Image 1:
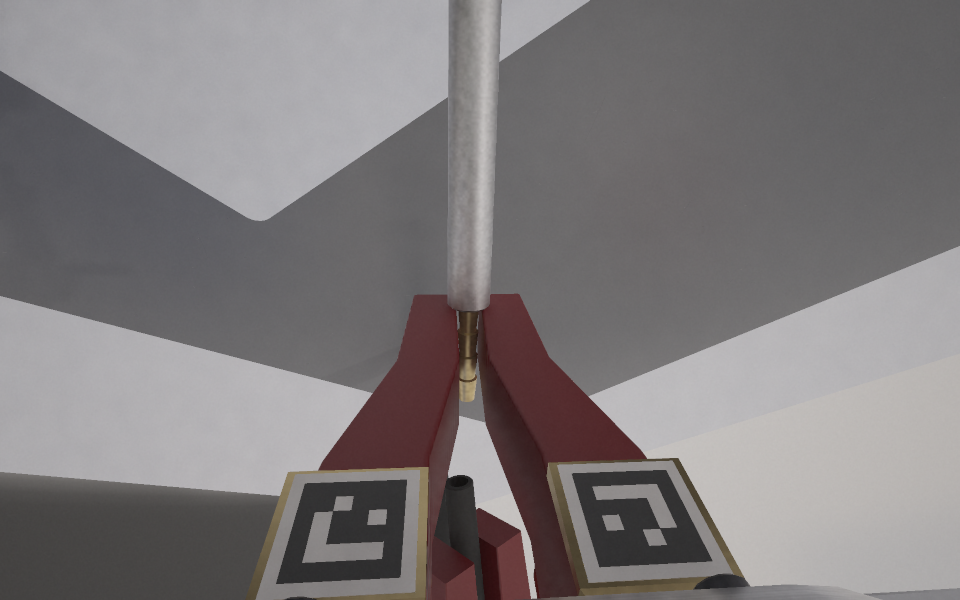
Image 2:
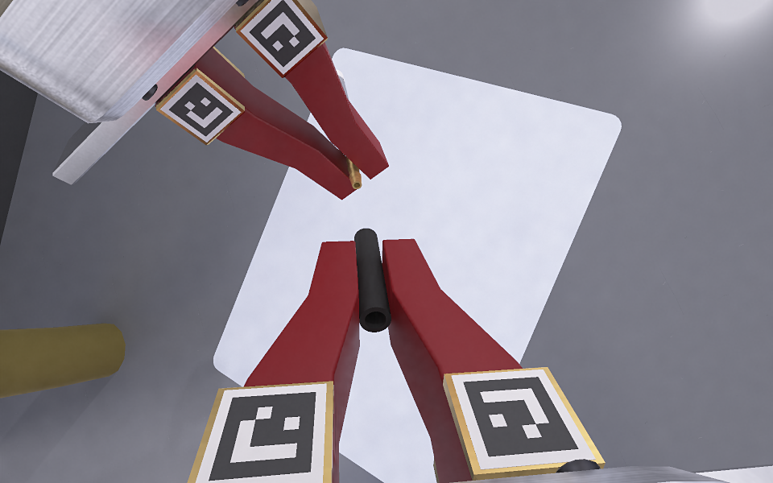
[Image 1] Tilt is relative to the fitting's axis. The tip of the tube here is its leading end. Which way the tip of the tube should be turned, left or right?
It should be turned to the right.
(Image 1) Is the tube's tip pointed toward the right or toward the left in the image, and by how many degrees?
Toward the left, 6.4°
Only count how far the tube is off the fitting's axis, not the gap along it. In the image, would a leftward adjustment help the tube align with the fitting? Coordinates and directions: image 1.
No
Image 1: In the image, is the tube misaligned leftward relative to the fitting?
Yes
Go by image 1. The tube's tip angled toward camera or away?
away
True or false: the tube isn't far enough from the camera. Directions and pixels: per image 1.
False
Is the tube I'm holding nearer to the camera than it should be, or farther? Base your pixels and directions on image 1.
It's farther than it should be.
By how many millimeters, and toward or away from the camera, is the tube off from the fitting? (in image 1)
1 mm away from the camera.
